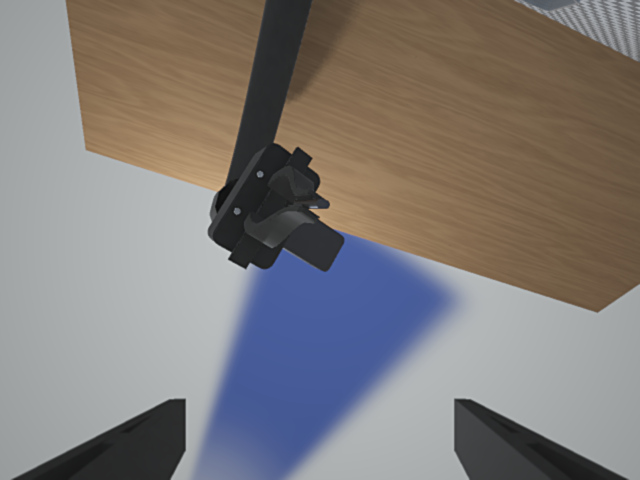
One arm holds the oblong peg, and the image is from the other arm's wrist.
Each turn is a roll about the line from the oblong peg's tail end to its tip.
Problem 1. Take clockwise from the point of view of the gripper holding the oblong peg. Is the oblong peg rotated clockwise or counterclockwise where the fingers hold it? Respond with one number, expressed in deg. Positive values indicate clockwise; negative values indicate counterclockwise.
27
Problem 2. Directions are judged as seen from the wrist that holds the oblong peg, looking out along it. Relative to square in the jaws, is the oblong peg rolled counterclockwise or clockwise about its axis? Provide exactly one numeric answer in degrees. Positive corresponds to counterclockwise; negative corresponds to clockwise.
-27
